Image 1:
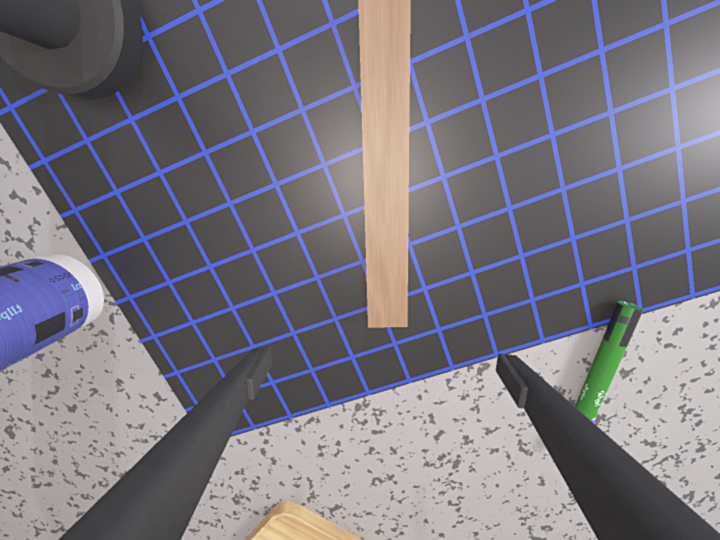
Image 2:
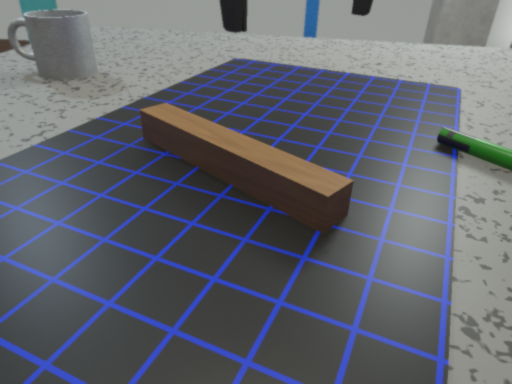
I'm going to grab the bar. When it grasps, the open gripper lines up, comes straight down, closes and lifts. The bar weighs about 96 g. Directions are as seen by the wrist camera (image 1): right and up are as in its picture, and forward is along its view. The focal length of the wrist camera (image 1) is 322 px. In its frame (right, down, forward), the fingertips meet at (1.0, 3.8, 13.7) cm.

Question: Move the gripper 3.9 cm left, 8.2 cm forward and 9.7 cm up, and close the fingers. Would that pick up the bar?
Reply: No.

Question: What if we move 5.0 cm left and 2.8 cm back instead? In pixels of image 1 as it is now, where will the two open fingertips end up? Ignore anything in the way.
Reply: (102, 376) and (380, 385)

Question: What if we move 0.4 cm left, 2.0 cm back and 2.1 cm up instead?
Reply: (247, 312) and (510, 318)
